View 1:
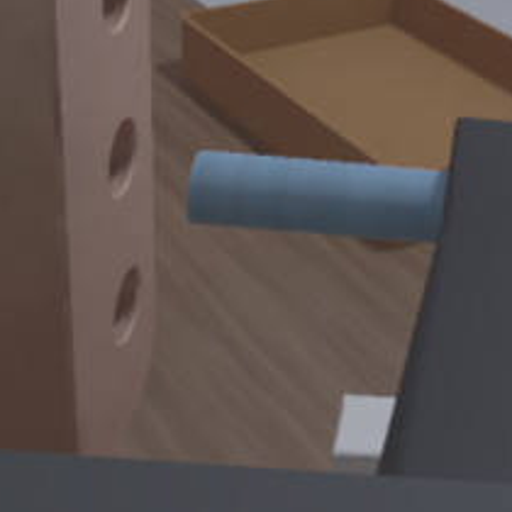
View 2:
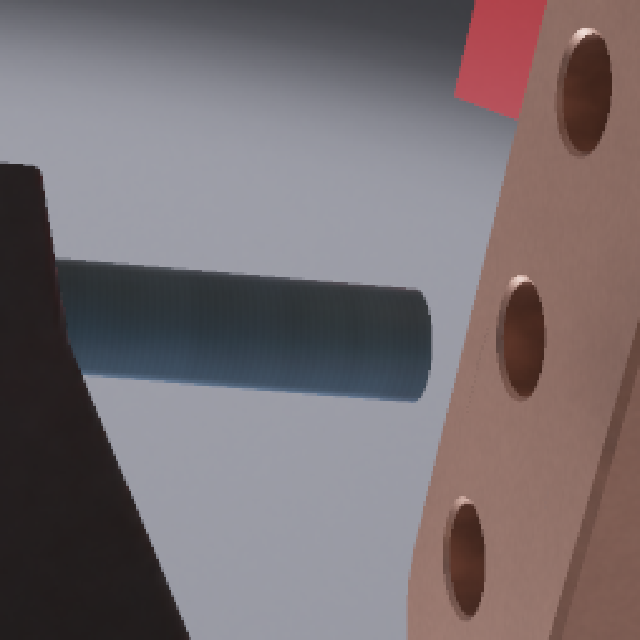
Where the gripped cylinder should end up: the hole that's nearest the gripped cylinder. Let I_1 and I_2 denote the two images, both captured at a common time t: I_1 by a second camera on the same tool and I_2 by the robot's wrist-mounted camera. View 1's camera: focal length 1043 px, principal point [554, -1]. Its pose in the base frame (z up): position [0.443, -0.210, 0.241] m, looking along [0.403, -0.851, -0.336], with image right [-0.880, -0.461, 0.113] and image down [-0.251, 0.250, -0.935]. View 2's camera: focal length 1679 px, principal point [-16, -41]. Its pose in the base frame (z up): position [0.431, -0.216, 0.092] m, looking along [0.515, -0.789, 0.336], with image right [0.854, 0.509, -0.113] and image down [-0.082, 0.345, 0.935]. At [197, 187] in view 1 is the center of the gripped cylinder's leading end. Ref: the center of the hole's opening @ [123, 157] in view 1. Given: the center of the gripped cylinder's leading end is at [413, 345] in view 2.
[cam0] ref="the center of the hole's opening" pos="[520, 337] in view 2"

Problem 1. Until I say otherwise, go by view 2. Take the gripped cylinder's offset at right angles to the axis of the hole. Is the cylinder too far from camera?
No

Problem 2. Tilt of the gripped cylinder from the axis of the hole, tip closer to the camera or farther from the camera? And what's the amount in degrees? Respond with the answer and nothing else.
0 degrees

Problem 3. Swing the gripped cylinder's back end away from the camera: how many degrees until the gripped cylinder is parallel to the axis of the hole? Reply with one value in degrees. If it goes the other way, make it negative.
0
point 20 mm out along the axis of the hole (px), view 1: [274, 170]
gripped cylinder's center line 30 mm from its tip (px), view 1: [426, 206]
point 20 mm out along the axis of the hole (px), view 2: [296, 319]
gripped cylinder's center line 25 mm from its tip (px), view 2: [121, 320]
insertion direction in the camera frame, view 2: [0.99, 0.10, 0.06]
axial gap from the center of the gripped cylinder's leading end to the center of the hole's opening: 10.9 mm
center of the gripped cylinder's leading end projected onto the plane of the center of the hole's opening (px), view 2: [539, 355]
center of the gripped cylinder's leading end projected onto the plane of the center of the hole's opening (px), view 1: [111, 179]

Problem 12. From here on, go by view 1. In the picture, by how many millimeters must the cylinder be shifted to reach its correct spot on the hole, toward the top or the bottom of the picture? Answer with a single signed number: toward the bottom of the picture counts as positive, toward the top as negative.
-3.1 mm

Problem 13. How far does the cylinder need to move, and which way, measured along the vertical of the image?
3.1 mm toward the top
